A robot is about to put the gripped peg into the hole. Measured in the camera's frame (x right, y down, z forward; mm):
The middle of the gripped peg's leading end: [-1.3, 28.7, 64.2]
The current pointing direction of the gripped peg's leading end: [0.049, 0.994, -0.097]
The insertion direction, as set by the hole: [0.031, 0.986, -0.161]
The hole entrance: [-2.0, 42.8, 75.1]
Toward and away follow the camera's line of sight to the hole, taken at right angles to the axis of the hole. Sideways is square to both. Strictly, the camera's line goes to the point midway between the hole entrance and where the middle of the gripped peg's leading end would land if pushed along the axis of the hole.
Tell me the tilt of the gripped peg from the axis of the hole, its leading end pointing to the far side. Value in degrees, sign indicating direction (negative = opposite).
4
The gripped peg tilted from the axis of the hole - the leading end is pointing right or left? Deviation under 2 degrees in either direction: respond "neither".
neither
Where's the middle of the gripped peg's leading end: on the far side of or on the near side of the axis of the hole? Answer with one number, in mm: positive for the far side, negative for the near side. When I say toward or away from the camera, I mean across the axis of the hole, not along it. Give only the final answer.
-13
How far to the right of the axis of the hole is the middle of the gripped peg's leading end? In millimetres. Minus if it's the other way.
1
